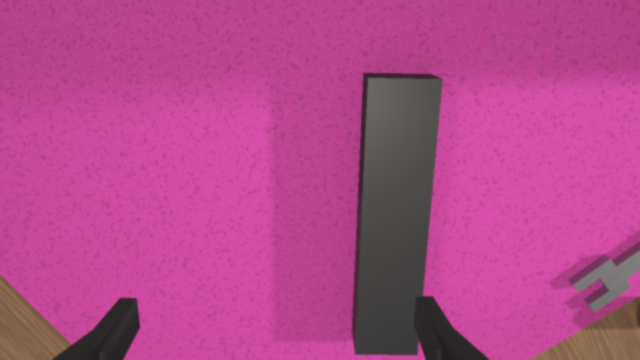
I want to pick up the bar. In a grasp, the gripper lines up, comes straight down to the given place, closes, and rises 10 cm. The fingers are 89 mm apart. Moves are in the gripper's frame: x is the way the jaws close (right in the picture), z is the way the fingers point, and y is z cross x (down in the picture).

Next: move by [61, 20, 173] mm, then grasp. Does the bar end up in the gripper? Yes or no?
Yes
